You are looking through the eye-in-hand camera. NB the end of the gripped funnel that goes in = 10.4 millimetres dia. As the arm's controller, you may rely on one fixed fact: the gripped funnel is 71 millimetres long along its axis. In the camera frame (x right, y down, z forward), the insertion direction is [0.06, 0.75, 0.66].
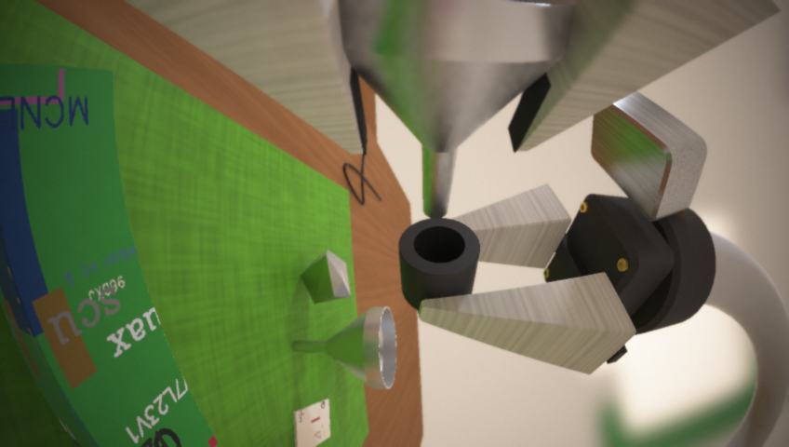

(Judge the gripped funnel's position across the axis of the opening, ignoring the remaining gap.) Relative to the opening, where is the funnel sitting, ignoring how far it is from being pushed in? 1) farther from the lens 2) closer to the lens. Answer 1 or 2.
1
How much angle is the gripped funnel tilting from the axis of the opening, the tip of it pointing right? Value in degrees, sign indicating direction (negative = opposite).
-2
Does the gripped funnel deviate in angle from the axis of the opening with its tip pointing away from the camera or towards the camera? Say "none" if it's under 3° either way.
Away
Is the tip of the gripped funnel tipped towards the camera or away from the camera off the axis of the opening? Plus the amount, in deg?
Away, 6°
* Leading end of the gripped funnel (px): (435, 209)
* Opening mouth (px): (439, 243)
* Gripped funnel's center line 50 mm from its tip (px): (444, 63)
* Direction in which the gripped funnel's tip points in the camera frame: [0.03, 0.67, 0.74]
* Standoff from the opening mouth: 9.5 mm
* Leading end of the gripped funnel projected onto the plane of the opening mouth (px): (434, 230)
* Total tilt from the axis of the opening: 6°
